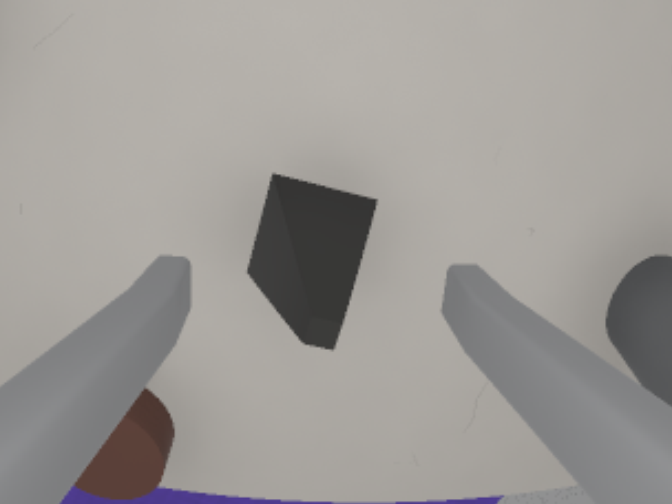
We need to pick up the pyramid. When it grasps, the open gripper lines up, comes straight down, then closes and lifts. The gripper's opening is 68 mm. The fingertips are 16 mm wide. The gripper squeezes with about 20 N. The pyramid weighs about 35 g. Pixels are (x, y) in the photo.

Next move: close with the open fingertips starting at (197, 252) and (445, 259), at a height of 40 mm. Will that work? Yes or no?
Yes
